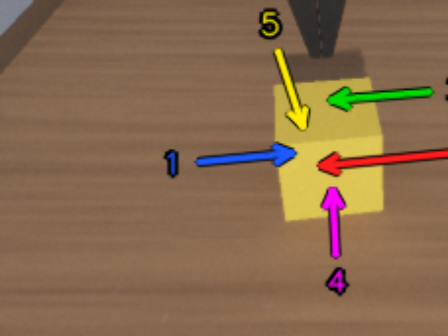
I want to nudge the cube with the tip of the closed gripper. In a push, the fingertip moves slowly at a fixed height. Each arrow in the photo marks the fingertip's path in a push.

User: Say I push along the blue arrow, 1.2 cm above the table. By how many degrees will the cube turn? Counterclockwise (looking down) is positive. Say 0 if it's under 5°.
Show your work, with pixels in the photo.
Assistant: The push goes from (199, 161) to (291, 153).
In the photo, it goes mostly right.
The center of mass is at (328, 147).
The push's line passes through the center of mass.
Pushing right, through the center of mass, slides it with almost no turn.
Answer: 0
